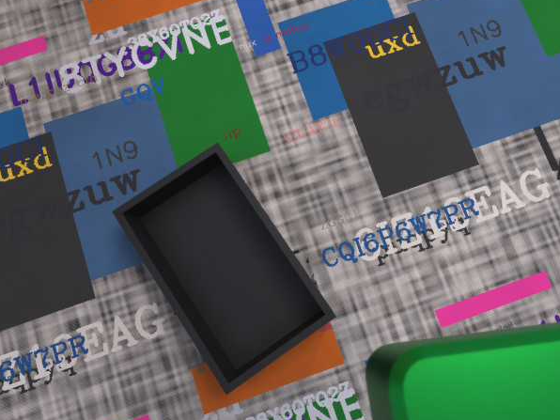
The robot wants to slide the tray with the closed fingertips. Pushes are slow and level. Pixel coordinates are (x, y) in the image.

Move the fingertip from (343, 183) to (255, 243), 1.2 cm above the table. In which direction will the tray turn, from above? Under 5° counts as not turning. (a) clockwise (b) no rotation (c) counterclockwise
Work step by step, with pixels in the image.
In the image, it goes mostly left.
The center of mass is at (227, 262).
The push's line passes through the center of mass.
Pushing left, through the center of mass, slides it with almost no turn.
Answer: b
